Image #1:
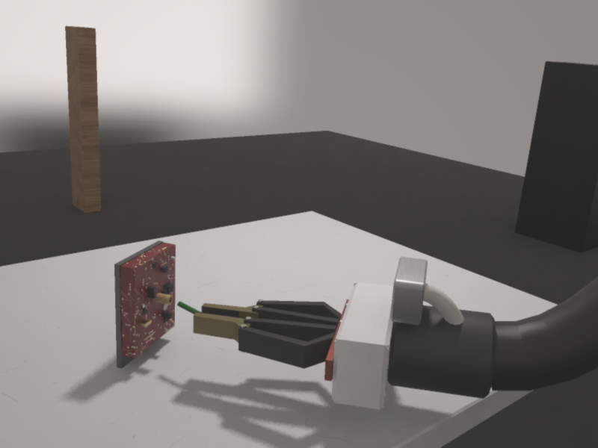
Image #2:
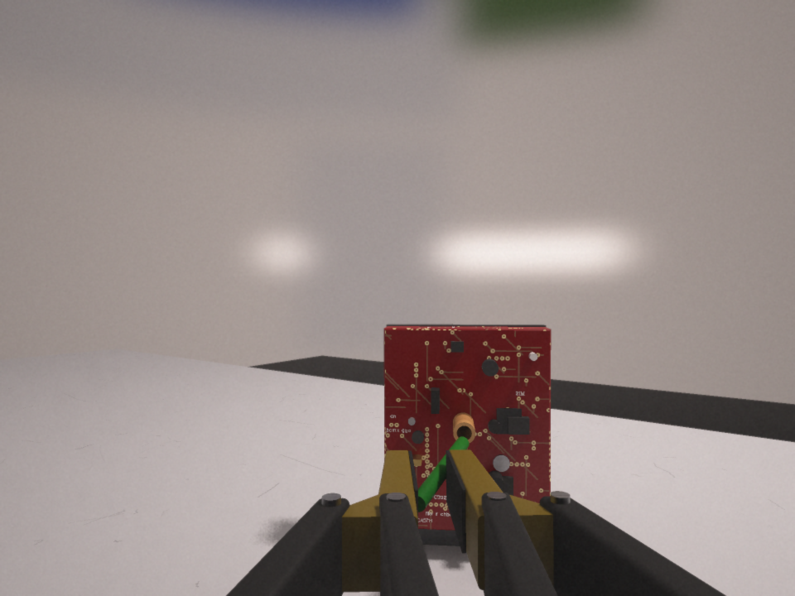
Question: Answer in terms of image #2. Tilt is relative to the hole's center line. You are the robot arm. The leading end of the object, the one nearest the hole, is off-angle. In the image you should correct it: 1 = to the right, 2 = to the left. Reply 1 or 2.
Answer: 2
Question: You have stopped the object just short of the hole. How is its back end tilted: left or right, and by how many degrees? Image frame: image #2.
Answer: Left, 17°
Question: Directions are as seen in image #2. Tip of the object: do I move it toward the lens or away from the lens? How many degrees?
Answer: Away from the lens, 3°
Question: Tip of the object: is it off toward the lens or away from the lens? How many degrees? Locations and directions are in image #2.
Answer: Toward the lens, 3°
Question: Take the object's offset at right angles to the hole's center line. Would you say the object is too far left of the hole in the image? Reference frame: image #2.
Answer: Yes
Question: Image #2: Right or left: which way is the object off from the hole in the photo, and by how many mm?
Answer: Left, 1.0 mm
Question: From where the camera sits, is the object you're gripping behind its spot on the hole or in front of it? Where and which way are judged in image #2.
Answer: Behind
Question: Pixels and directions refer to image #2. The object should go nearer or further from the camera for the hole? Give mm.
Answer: Nearer, 0.9 mm.
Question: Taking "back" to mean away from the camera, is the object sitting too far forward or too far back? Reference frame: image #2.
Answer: too far back
